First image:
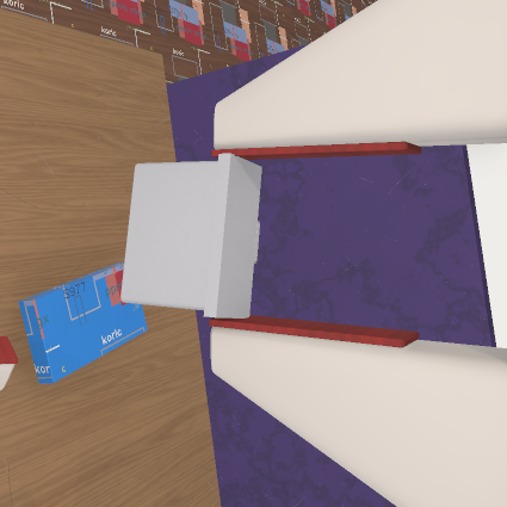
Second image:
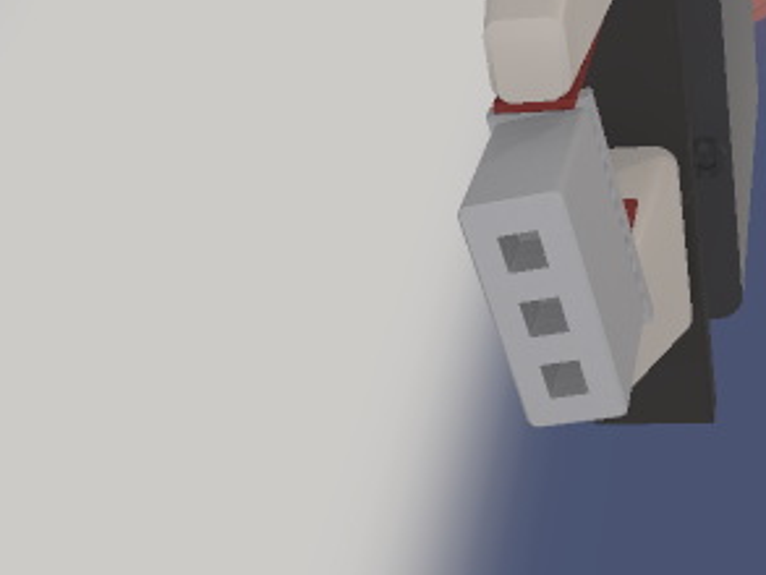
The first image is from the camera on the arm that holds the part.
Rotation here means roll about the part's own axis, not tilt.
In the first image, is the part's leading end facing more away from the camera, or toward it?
away
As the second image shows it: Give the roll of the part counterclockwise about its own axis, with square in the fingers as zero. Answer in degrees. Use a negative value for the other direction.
8
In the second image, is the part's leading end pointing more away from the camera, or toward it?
toward
